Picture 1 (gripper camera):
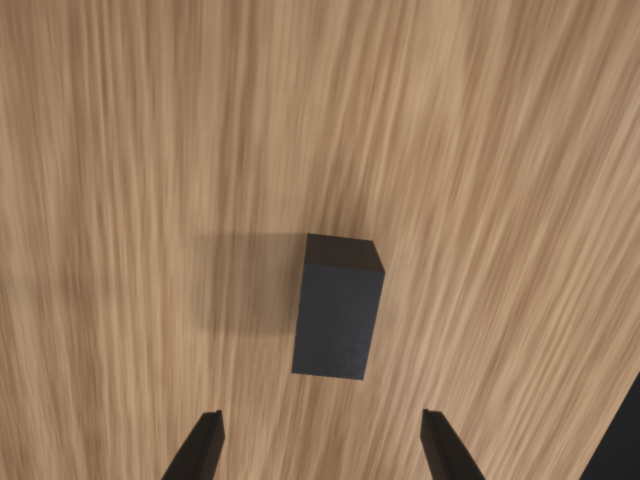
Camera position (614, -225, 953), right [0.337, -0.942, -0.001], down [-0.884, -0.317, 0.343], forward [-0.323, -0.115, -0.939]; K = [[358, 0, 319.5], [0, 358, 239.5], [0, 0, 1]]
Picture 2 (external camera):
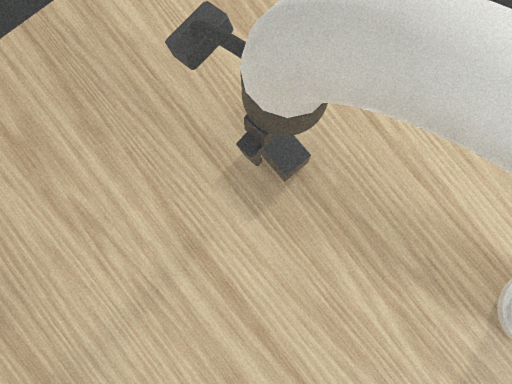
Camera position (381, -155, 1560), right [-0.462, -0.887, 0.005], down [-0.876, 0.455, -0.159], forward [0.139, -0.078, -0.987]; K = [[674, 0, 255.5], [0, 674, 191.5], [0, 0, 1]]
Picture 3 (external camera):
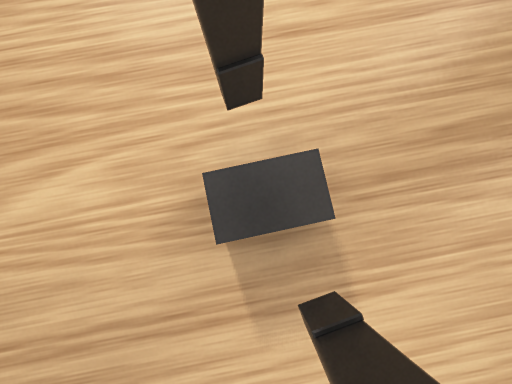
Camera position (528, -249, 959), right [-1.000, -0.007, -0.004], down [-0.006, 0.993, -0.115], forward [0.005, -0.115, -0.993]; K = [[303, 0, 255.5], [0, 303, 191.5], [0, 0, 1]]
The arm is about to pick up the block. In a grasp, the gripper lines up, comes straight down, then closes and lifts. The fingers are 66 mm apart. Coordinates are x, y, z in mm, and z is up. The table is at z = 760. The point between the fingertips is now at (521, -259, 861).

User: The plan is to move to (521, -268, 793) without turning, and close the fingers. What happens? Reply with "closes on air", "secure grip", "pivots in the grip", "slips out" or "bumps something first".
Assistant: secure grip
